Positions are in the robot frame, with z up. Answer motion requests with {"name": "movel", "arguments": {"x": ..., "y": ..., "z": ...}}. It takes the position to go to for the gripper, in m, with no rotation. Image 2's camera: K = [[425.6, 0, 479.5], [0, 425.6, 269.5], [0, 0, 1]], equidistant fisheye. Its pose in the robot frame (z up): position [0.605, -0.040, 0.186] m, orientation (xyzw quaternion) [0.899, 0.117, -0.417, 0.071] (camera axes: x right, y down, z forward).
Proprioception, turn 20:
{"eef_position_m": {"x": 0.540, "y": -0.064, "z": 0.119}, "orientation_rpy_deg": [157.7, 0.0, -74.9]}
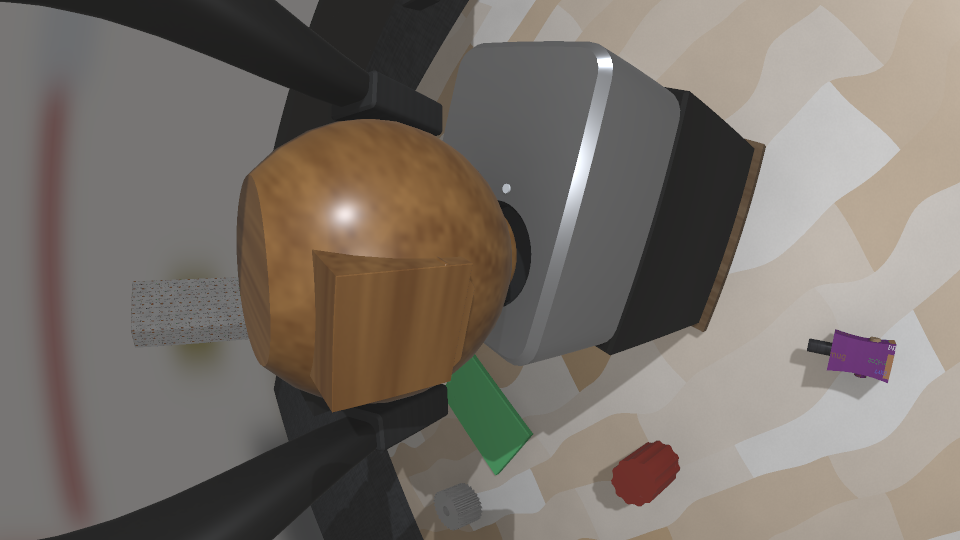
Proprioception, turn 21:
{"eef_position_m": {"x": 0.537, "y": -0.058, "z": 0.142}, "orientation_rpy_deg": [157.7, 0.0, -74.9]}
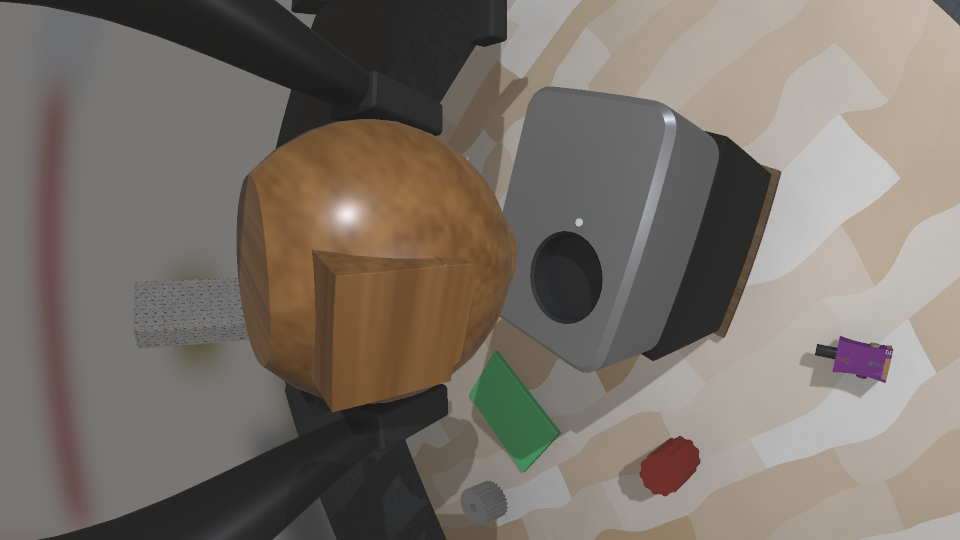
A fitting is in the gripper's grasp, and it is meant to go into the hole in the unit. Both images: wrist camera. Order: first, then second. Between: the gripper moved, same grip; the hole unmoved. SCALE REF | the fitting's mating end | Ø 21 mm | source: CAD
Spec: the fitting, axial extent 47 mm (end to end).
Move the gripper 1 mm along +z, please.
{"name": "movel", "arguments": {"x": 0.537, "y": -0.058, "z": 0.143}}

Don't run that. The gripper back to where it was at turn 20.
{"name": "movel", "arguments": {"x": 0.540, "y": -0.064, "z": 0.119}}
